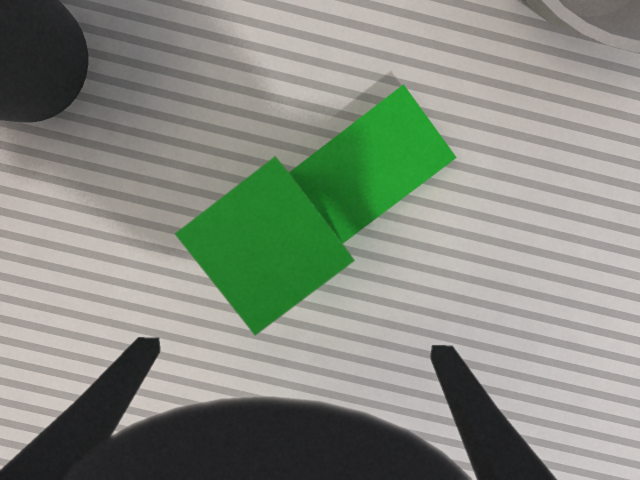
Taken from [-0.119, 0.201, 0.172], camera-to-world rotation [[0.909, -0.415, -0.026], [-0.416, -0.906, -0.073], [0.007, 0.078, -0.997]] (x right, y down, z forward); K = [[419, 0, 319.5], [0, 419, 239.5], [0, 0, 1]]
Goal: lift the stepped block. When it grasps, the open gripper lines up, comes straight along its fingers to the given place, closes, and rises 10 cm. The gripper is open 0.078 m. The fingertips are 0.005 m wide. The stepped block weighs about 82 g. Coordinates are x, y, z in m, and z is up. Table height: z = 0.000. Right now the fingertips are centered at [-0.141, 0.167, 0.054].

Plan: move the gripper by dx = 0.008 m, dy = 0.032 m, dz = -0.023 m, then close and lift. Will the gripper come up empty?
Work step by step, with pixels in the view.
Open fingertips: [163, 227] and [395, 233]
Their height above the table: 0.031 m
Way in: clear.
The fingers overlap it by 0.033 m from their tips.
Width at the pads: 0.046 m
Once gripped, the pads press on it head-on.
Weight: about 82 g
Center of mass: [299, 221]
The pads can hold that.
Answer: No

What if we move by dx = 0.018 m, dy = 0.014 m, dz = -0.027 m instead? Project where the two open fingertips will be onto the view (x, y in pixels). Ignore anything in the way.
[218, 262] and [441, 268]

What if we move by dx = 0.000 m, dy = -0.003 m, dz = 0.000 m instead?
[164, 352] and [434, 359]
